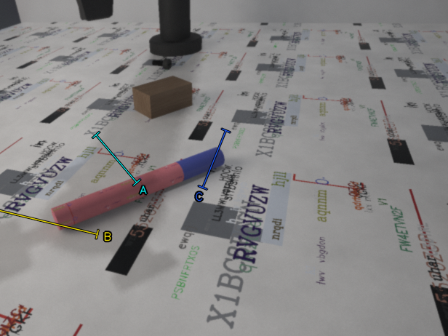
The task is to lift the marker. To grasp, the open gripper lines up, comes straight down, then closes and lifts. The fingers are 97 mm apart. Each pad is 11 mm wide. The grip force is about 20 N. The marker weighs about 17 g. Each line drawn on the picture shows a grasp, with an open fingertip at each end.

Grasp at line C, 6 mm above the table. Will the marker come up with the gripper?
No.
